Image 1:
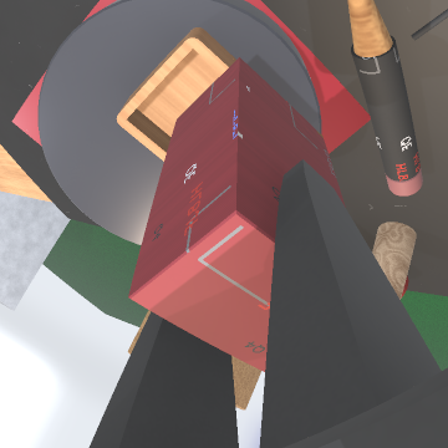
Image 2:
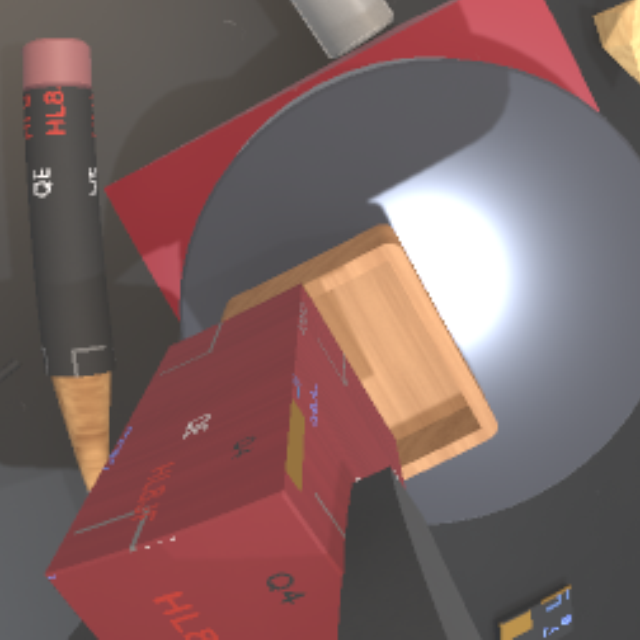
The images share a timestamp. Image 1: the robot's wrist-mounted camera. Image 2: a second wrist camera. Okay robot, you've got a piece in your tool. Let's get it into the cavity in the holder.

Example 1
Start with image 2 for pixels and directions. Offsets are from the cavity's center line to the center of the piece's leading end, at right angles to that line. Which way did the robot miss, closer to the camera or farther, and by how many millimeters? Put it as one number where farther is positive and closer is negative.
-1.5 mm
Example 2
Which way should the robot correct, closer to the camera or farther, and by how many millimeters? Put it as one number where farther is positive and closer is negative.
+1.5 mm
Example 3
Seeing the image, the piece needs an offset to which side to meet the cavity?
The right
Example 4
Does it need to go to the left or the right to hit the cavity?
right
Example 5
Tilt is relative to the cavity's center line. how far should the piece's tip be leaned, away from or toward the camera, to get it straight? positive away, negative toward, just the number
-2°
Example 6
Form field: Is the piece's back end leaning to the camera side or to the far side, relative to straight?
The back end leans 2° to the camera side.
